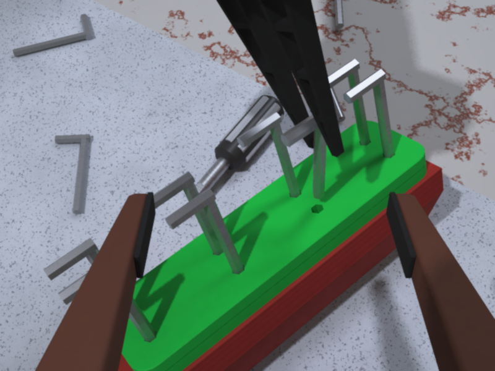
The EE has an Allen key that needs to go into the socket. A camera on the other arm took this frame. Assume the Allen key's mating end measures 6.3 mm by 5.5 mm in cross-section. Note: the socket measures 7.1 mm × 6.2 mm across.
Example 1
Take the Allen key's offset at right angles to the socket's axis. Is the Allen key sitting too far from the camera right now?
Yes

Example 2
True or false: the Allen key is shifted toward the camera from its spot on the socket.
False

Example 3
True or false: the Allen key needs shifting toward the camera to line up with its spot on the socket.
True

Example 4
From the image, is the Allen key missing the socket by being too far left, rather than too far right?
No

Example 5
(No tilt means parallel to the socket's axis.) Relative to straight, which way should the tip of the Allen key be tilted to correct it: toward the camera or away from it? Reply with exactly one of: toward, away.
toward

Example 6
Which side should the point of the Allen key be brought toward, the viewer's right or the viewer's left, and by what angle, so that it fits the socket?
The viewer's right, 10°

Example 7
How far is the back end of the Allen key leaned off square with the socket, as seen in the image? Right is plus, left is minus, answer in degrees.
10°
